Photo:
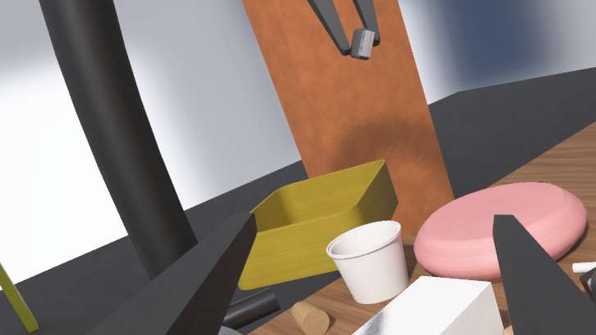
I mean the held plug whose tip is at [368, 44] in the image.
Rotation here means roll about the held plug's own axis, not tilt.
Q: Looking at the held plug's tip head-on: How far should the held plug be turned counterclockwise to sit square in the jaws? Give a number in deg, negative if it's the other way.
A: 29.5

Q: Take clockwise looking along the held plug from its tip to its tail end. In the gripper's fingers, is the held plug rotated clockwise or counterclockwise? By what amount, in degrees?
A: clockwise, 29.5°

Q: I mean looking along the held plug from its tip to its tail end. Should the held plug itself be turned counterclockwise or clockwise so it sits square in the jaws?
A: counterclockwise
